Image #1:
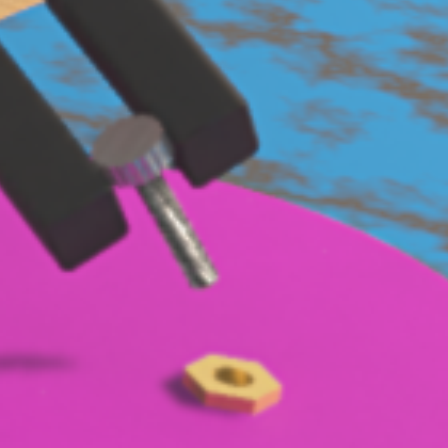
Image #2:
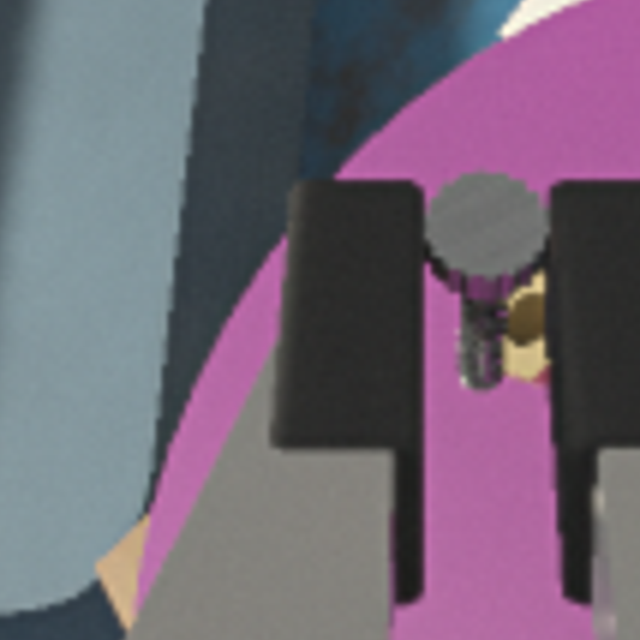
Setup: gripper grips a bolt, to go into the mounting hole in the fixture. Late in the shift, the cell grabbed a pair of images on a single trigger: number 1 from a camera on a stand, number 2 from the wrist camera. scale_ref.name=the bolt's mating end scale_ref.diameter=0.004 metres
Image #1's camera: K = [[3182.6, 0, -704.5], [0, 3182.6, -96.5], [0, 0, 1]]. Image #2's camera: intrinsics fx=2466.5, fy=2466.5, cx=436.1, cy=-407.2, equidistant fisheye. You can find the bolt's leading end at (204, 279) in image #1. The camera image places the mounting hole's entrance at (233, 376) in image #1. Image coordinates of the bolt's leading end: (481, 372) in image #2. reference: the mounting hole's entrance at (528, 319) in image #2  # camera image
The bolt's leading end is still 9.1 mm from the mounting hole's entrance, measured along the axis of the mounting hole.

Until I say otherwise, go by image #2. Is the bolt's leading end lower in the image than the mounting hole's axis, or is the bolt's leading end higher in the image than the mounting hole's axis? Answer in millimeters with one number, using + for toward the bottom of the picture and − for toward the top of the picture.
6.1

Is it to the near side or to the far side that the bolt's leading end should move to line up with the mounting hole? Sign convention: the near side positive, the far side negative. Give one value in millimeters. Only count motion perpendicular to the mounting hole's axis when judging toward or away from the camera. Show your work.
Image #2: tip at (481, 372), mounting hole at (528, 319)
Image #1: tip at (204, 279), mounting hole at (233, 376)
Let g be the gap along the axis, d the offset away from image #2's camera, and s the offset downward in image #2
s ≈ 6.1 mm
In image #2 it looks 0.7 mm out along the axis: 0.66 g + 0.75 d - 0.02 s = 0.7
In image #1 it looks 11.5 mm out along the axis: 0.9 g - 0.1 d + 0.43 s = 11.5
Solving: g = 9.1 mm, d = -6.9 mm
Answer: -6.9

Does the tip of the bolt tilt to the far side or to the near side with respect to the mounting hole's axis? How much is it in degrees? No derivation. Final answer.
26° to the far side

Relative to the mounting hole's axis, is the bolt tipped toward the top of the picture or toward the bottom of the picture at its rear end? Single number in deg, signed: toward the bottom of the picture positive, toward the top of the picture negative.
-24
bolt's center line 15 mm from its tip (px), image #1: (157, 196)
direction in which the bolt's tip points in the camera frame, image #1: [0.51, 0.75, 0.41]
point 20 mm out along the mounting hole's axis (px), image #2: (397, 229)
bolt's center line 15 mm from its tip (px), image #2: (484, 285)
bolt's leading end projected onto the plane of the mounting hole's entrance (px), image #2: (540, 409)
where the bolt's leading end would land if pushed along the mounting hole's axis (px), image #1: (193, 342)

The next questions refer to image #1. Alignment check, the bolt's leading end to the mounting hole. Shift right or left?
right

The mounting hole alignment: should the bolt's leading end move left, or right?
right

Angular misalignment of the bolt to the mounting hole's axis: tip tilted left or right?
right

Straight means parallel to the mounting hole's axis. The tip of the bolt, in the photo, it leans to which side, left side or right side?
right

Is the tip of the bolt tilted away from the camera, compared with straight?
Yes
